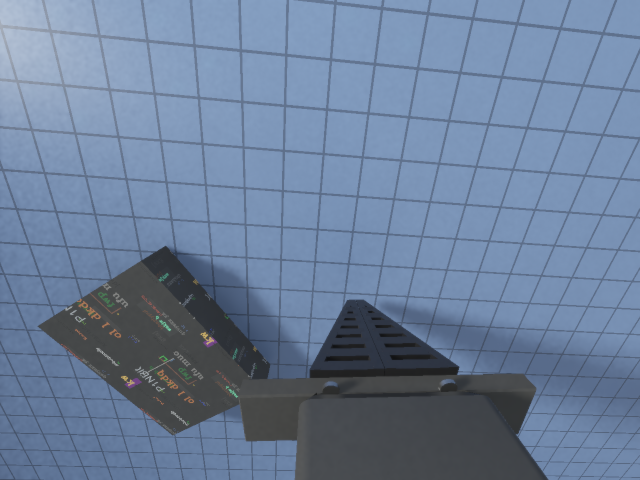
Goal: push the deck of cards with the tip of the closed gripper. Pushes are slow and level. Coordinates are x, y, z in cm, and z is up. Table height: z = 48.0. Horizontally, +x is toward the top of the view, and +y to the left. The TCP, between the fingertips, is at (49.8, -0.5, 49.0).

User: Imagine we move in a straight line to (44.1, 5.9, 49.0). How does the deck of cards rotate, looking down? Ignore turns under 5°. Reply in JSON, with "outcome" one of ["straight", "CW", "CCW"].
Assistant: {"outcome": "CW"}

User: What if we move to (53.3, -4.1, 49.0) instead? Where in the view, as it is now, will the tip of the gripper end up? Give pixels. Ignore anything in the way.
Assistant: (431, 240)

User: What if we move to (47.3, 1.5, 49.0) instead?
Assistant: (317, 341)

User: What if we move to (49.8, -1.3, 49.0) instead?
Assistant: (369, 303)

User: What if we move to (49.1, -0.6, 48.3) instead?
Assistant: (352, 305)
